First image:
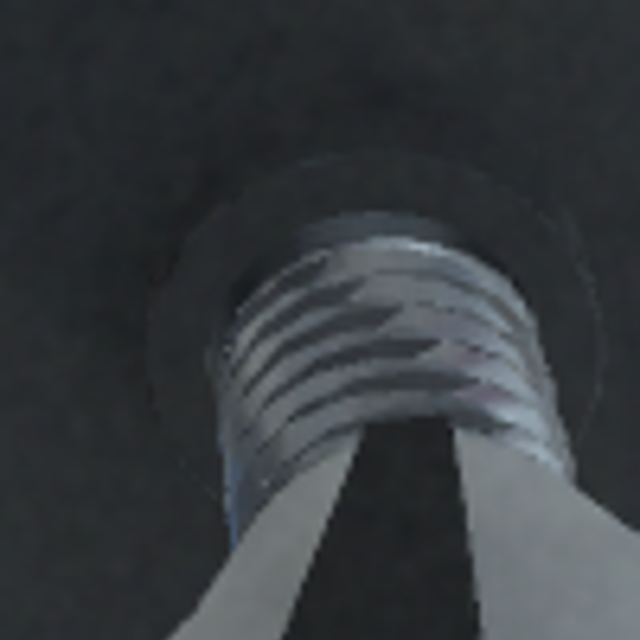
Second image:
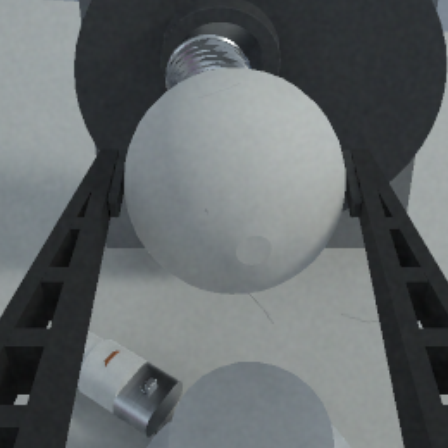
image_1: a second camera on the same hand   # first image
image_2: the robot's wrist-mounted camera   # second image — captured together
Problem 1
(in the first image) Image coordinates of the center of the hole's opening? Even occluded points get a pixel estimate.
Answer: (376, 363)

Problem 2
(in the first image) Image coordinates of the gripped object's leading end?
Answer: (376, 362)

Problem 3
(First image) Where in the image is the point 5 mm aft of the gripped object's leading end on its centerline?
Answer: (383, 400)

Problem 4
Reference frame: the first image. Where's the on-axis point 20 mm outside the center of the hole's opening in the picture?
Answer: (383, 490)

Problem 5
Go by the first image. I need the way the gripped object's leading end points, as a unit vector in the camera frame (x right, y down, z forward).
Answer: [-0.14, -0.60, 0.78]

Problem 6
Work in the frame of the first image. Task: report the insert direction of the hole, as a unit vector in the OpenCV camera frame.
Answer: [-0.07, -0.49, 0.87]

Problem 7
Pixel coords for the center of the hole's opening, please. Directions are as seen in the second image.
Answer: (220, 61)

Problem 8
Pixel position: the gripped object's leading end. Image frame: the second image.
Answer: (206, 71)

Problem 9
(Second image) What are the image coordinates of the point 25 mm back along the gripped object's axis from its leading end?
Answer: (217, 110)

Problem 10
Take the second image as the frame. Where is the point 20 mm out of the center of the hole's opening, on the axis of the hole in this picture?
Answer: (219, 94)

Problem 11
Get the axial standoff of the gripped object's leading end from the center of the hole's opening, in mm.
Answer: 7.2

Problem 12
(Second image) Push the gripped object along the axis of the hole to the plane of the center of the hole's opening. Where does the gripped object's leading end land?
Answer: (207, 60)

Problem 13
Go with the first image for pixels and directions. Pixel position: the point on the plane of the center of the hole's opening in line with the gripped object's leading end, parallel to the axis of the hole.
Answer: (374, 320)

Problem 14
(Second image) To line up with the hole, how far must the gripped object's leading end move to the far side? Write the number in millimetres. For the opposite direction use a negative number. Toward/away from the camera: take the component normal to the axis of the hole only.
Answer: +0.3

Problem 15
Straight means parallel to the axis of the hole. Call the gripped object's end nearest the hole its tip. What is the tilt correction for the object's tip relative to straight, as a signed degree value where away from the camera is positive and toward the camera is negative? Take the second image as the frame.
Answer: -4°

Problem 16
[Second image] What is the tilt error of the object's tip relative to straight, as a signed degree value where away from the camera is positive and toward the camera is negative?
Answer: +4°

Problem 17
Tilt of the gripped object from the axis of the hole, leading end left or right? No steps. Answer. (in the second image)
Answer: Left

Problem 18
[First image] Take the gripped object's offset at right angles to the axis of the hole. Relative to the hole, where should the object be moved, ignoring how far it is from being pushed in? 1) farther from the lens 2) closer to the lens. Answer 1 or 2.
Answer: 1

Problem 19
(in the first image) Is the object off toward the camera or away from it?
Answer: toward
